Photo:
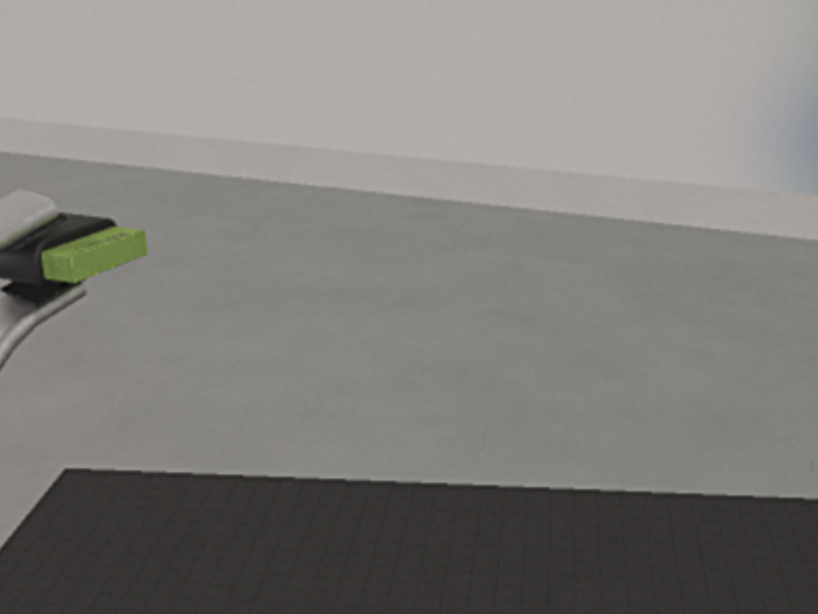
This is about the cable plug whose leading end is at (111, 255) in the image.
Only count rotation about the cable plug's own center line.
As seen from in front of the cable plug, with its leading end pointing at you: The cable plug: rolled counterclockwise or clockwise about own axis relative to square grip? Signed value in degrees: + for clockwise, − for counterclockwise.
17
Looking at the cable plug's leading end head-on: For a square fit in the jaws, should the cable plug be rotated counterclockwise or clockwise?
counterclockwise
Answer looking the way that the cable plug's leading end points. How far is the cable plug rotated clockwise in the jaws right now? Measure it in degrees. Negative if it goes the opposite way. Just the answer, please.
-17
